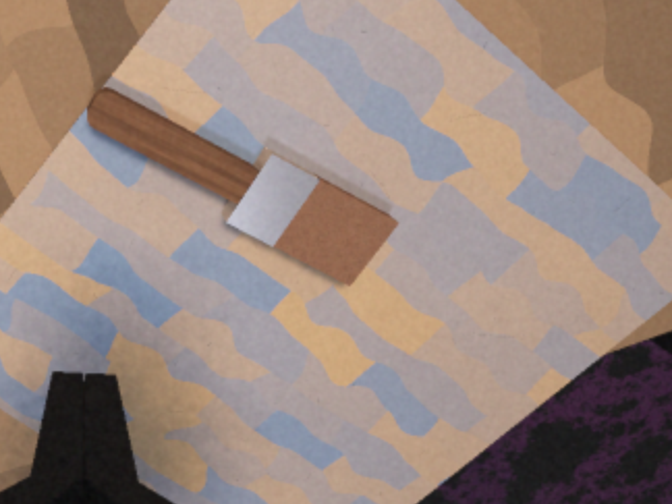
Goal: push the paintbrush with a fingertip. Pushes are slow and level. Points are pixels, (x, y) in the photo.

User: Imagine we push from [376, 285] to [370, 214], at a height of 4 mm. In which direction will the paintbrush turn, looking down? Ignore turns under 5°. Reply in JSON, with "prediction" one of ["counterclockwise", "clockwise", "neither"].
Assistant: {"prediction": "counterclockwise"}
